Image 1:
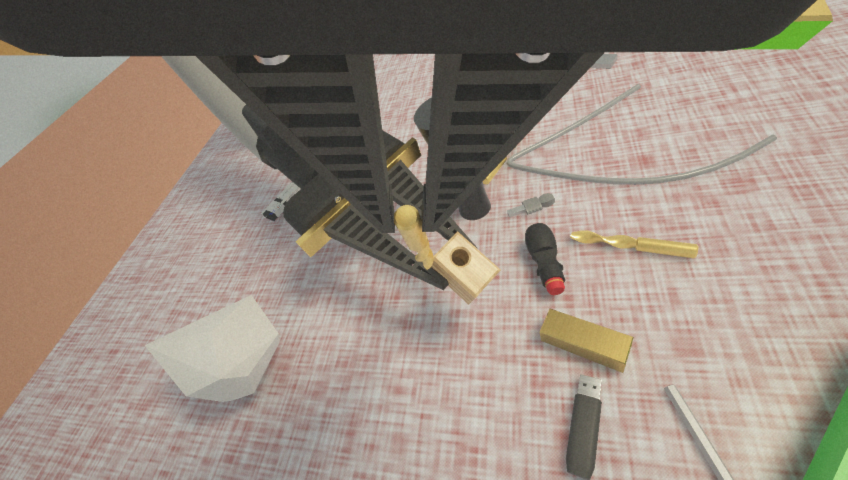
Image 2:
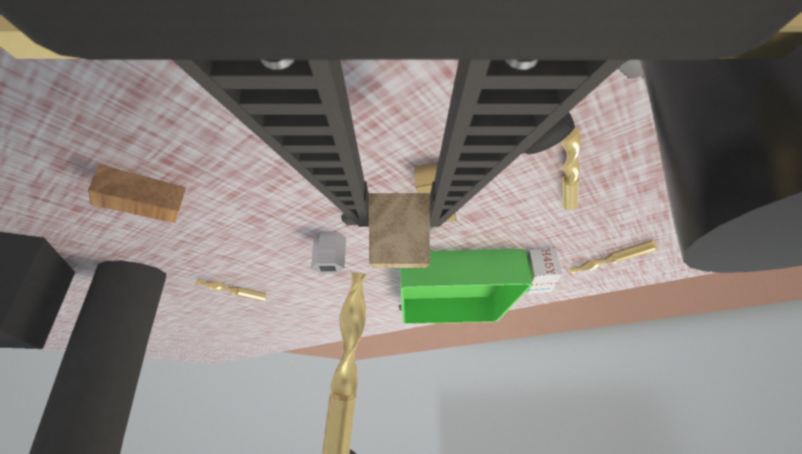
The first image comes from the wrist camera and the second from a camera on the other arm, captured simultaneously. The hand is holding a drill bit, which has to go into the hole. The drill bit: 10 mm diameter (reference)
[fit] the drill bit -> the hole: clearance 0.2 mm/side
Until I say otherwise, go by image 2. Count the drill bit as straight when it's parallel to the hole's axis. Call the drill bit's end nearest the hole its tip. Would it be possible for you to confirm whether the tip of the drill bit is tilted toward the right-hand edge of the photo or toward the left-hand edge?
It is tilted toward the right-hand edge.
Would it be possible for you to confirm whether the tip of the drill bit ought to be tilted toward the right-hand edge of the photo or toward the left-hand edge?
It ought to be tilted toward the left-hand edge.
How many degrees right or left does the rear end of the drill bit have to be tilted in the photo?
7.1° right.
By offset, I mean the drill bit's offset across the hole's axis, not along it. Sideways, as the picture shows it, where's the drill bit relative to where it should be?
Too far left
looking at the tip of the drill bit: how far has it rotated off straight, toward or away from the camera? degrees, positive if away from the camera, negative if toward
+3.4°
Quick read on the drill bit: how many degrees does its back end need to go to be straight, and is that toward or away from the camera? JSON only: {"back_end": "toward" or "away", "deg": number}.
{"back_end": "away", "deg": 3.4}
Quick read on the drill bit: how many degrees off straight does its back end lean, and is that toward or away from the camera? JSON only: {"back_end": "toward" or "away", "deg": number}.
{"back_end": "toward", "deg": 3.4}
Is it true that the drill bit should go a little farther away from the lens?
Yes
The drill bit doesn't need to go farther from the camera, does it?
Yes, it does.
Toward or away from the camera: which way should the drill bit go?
Away from the camera
